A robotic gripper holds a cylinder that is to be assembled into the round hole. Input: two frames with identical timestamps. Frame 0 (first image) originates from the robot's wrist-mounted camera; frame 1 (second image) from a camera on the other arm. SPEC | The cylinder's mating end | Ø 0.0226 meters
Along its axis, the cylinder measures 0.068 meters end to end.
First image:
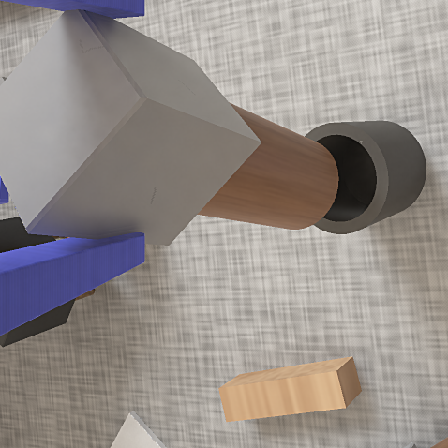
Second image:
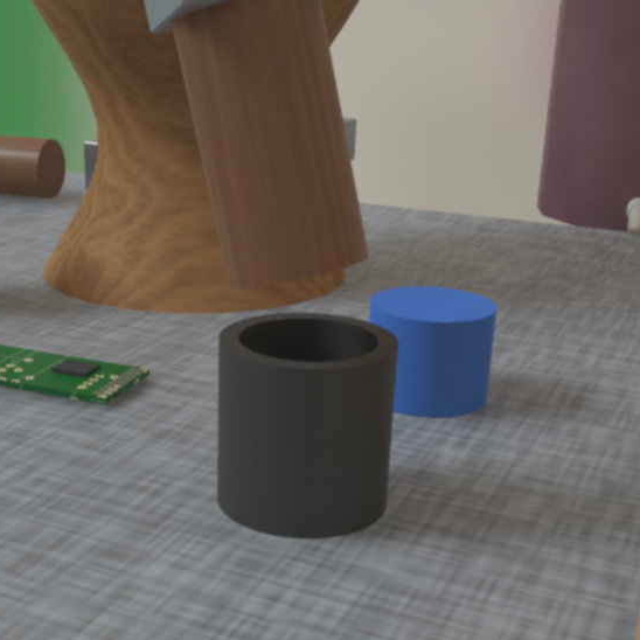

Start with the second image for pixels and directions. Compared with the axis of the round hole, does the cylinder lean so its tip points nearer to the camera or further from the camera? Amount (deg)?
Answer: 8° nearer
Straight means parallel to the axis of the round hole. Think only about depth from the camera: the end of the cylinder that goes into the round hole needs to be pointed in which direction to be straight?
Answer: Away from the camera
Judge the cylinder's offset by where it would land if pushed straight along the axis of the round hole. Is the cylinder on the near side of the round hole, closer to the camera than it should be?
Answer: Yes
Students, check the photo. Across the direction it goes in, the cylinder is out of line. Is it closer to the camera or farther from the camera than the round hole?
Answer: Closer
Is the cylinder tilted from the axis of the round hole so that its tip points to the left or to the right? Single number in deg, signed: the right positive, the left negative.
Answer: 14
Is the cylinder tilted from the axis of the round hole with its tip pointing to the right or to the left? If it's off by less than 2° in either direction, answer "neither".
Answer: right
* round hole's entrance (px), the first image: (337, 178)
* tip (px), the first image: (298, 183)
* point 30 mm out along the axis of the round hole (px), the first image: (271, 193)
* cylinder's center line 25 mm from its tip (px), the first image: (236, 164)
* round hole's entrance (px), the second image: (308, 338)
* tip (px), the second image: (298, 270)
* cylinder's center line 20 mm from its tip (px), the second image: (272, 144)
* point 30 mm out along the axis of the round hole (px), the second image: (316, 155)
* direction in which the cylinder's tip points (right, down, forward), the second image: [0.21, 0.95, 0.23]
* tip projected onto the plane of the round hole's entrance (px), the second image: (295, 345)
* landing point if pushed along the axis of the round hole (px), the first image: (323, 178)
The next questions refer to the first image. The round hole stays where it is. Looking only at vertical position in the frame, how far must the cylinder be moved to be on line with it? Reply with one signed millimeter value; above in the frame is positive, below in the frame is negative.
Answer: -0.8 mm
